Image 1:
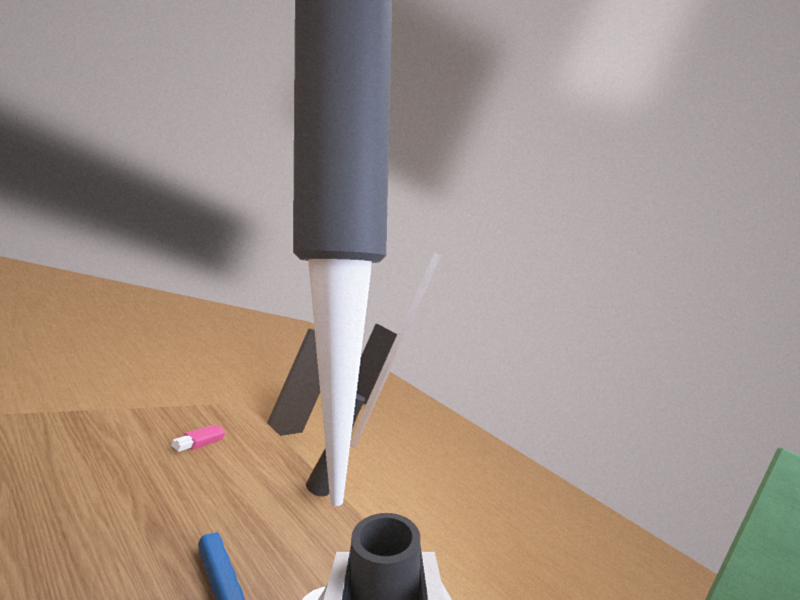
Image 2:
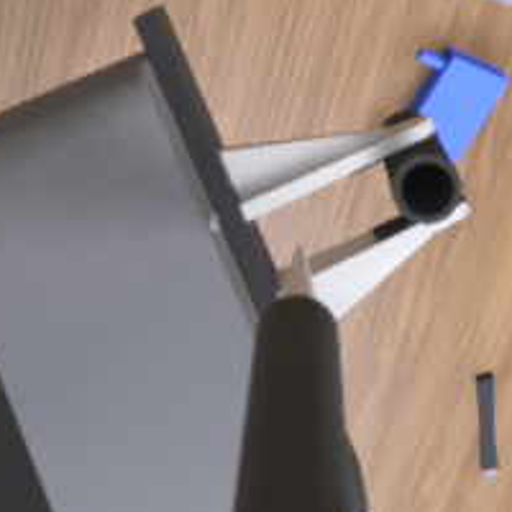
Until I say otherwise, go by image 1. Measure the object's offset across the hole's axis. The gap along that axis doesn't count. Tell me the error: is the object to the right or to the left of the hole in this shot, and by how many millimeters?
To the left, 10 millimeters
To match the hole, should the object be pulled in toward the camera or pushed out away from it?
Pushed out
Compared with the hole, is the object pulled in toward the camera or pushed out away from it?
Pulled in
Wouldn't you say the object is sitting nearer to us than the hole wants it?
Yes
